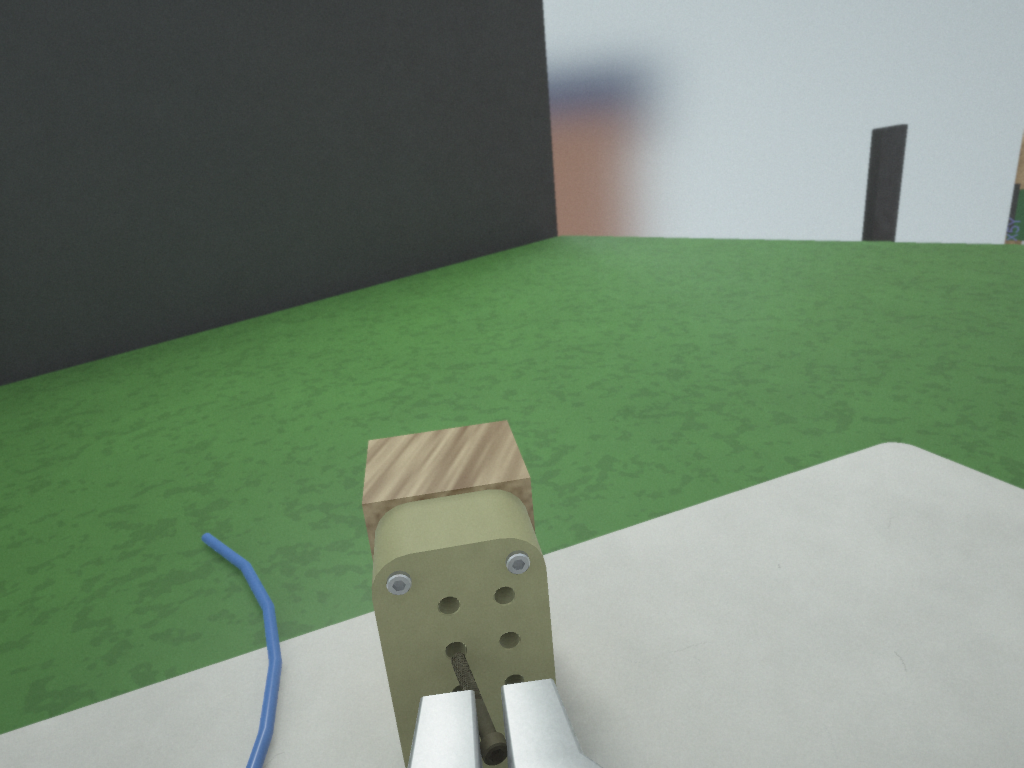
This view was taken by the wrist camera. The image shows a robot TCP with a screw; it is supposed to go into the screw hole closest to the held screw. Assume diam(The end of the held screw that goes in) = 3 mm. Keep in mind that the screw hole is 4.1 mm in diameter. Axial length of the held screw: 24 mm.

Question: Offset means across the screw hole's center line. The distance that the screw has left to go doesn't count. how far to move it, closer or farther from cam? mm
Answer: closer, 1.5 mm
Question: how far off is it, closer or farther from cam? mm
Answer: farther, 1.5 mm
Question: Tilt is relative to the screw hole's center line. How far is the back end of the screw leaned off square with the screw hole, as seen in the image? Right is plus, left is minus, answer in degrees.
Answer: 10.9°
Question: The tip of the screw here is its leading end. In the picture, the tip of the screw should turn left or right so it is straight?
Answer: right
